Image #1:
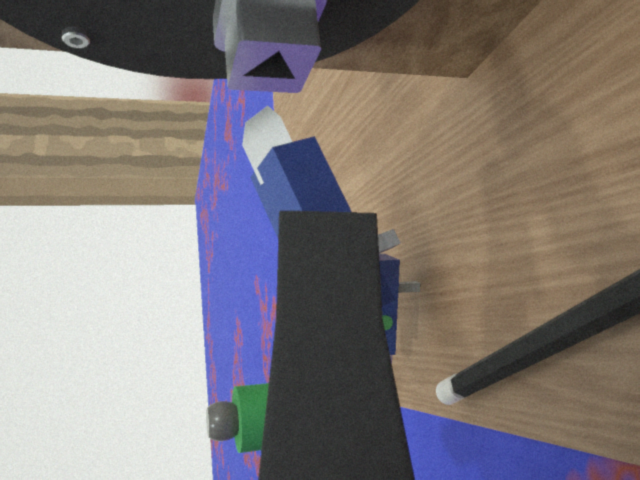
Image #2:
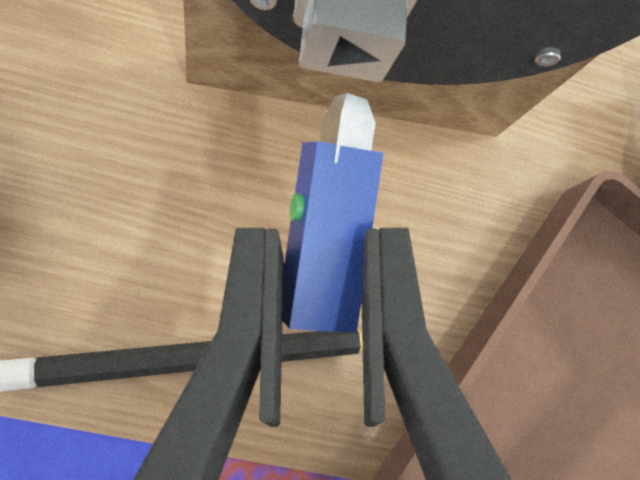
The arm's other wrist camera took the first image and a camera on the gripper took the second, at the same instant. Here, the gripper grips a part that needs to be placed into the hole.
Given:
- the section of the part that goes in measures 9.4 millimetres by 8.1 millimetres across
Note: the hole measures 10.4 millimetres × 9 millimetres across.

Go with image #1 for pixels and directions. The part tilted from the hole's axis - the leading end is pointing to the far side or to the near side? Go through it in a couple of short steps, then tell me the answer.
If it were straight, the part would be seen about 63° from end-on
It's seen about 68° from end-on
Its back end leans 68 - 63 = 5° to the far side, so its leading end points to the near side
=> near side

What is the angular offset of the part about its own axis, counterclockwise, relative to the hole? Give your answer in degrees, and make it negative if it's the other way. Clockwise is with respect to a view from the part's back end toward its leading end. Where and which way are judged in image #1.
-9

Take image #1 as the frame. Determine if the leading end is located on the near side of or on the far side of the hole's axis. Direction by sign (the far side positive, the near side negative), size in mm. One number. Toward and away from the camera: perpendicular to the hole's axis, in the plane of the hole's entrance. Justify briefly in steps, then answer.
Image #1: leading end at x=261, y=114, hole at x=272, y=69
Image #2: leading end at x=349, y=96, hole at x=349, y=54
Let g be the gap along the axis, d the offset away from image #1's camera, and s the offset to the right in image #1
s ≈ -2.7 mm
In image #1 it looks 7.7 mm out along the axis: 0.85 g + 0.52 d + 0.01 s = 7.7
In image #2 it looks 0.6 mm across the axis (right is positive): -1.0 d + 0.03 s = 0.6
Solving: g = 9.5 mm, d = -0.7 mm
=> -0.7

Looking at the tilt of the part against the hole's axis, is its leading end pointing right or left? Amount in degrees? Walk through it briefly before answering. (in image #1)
Leading end at x=261, y=114
10 mm back along its center line: x=284, y=163
If it were straight, that would be at x=266, y=166
The difference has a component of 18.7 px right
At about 5.66 px/mm, that's 18.7 / 5.66 = 3.3 mm
Its back end leans asin(3.3 / 10) = 19° that way, so its leading end points left
=> left, 19°

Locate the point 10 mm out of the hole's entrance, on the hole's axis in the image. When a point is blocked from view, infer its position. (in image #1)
x=276, y=118

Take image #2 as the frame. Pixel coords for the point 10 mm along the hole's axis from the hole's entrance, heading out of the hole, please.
x=345, y=105

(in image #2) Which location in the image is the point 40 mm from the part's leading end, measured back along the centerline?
x=315, y=323

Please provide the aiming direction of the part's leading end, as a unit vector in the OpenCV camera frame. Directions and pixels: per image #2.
[0.15, -0.98, -0.11]

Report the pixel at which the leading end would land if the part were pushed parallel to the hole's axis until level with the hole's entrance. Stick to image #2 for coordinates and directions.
x=353, y=46

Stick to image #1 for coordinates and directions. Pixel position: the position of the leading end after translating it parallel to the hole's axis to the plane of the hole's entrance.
x=257, y=67
